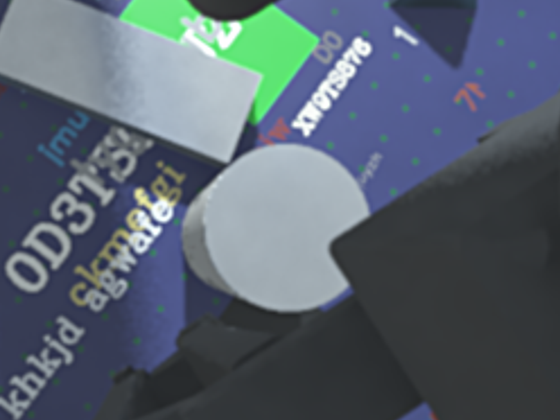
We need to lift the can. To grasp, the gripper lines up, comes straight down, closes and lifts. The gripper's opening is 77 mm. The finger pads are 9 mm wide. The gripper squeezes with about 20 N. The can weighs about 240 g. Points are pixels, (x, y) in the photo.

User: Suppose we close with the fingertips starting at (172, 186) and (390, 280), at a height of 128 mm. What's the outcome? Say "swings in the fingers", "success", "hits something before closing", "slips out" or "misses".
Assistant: success
